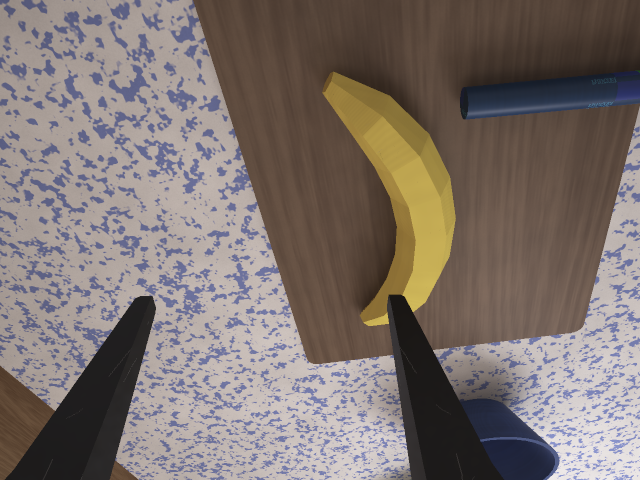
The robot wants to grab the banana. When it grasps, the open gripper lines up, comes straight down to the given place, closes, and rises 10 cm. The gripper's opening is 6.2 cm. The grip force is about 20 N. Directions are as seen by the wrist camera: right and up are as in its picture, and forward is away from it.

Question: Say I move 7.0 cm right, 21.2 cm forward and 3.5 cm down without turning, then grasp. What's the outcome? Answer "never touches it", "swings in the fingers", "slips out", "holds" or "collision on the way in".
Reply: slips out

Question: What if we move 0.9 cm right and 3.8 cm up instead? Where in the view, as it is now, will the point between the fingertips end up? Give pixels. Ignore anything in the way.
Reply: (306, 159)

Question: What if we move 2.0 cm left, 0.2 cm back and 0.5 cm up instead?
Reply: (194, 284)

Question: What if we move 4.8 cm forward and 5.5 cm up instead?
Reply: (284, 132)

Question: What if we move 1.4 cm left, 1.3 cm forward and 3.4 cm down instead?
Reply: (227, 410)
